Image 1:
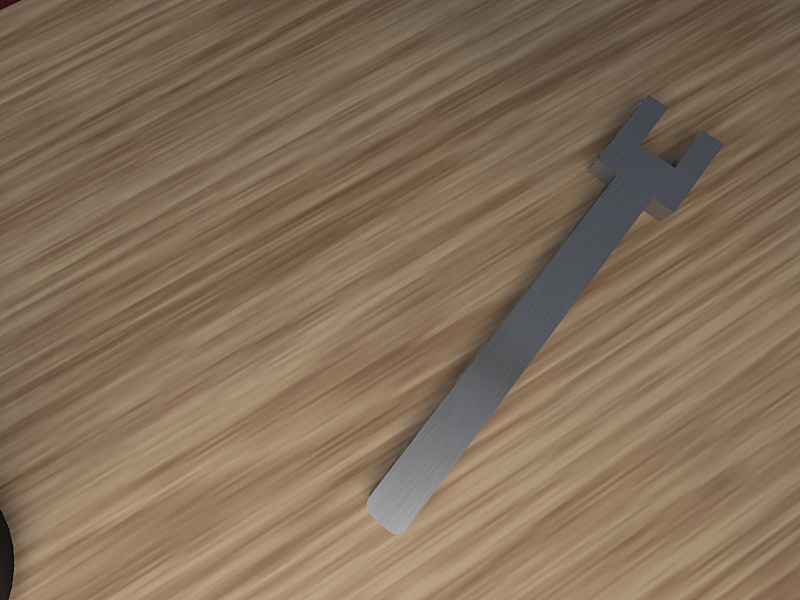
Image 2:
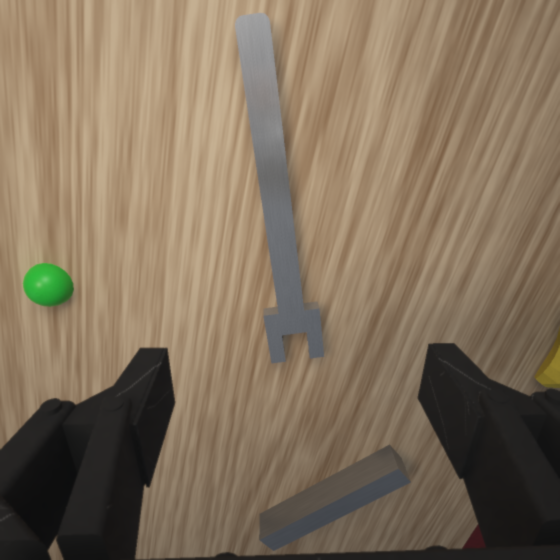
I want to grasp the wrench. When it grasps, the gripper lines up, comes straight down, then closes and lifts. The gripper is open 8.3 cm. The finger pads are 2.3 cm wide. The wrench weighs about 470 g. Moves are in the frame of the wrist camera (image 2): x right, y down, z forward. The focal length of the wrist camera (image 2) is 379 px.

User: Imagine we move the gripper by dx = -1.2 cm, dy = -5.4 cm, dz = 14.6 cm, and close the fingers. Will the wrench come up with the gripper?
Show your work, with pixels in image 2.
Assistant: Open fingertips: [213, 248] and [329, 247]
Their height above the table: 0.7 cm
Way in: clear.
The fingers overlap it by 0.5 cm from their tips.
Width at the pads: 2.1 cm
Once gripped, the pads press on it head-on.
Weight: about 470 g
Center of mass: [280, 232], 1.1 cm horizontally from the middle of where it's gripped
The pads can hold that.
Answer: Yes.

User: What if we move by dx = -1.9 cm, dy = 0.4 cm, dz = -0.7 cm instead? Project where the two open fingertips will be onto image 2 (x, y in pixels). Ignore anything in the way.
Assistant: [104, 395] and [370, 390]

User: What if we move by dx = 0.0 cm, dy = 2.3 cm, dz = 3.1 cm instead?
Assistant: [193, 412] and [394, 408]
